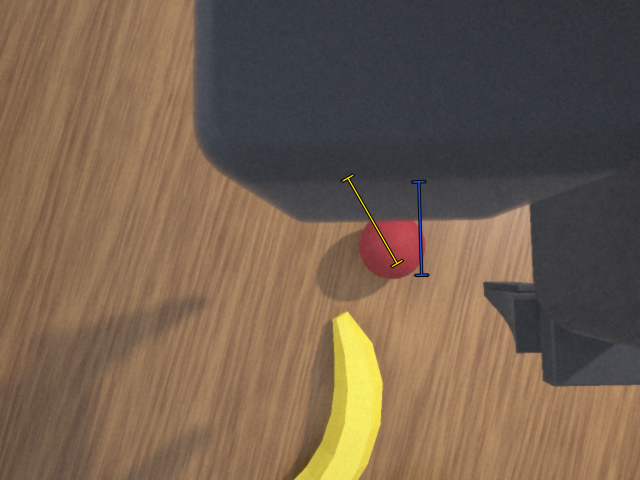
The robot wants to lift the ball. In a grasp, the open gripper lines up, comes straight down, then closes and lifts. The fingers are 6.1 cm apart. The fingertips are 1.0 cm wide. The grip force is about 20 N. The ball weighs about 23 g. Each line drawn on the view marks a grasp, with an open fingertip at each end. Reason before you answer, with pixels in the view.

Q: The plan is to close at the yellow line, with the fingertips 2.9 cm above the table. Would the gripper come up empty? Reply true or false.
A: Open fingertips: (347, 178) and (397, 263)
Way in: a finger hits the ball at (405, 261).
Answer: true
